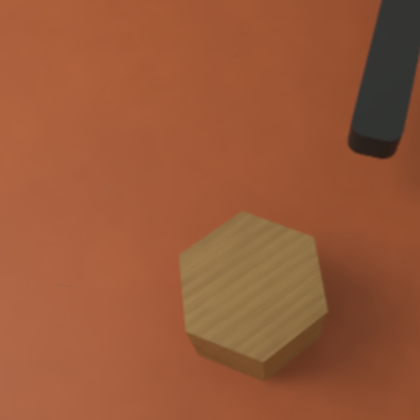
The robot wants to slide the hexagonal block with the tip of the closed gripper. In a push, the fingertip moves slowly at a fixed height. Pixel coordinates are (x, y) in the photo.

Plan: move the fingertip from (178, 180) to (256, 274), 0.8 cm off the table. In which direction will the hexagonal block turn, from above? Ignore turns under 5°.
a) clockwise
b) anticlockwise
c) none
a
